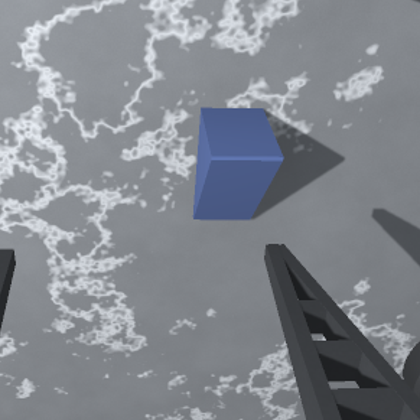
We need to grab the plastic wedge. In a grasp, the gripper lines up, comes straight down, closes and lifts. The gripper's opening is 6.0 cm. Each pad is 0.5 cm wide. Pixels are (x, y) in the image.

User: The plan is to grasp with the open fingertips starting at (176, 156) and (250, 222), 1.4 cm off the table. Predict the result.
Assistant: It slips out of the fingers as they lift.
